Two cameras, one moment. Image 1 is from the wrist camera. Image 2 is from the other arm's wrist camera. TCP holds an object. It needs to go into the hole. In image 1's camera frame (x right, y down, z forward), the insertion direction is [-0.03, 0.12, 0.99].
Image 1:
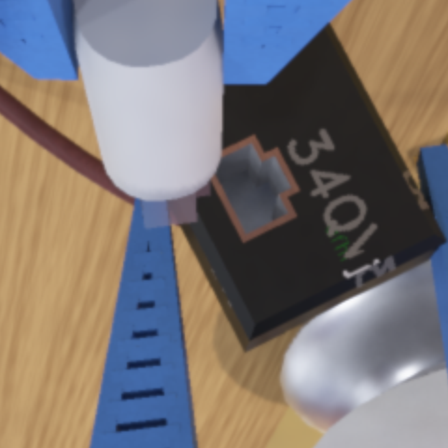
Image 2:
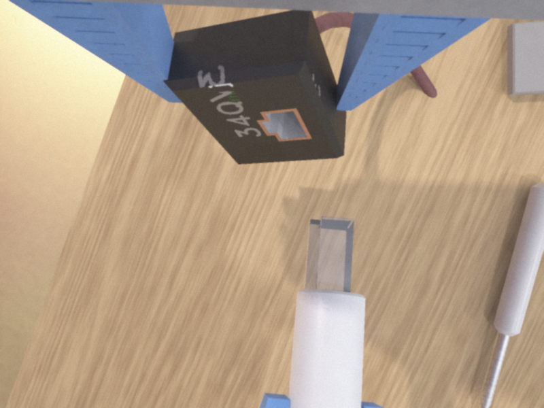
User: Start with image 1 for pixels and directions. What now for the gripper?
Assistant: Tilt the object's rear end 5° toward the bottom of the picture, pivoting on its tip. Roll it 19° anticlockwise, as seen from its rear end. Shift the object 12.2 mm to the right and 6.4 mm toward the top of the picture. Then push it straight in.
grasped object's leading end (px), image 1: [164, 183]
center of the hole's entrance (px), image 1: [248, 188]
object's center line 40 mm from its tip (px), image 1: [149, 37]
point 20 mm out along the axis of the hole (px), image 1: [256, 149]
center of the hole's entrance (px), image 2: [287, 125]
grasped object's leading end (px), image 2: [334, 223]
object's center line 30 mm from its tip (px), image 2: [325, 370]
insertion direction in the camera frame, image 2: [0.11, -0.93, 0.35]
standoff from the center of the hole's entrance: 26.2 mm
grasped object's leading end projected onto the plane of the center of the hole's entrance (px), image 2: [341, 120]
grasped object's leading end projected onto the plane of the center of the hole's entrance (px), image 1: [167, 229]
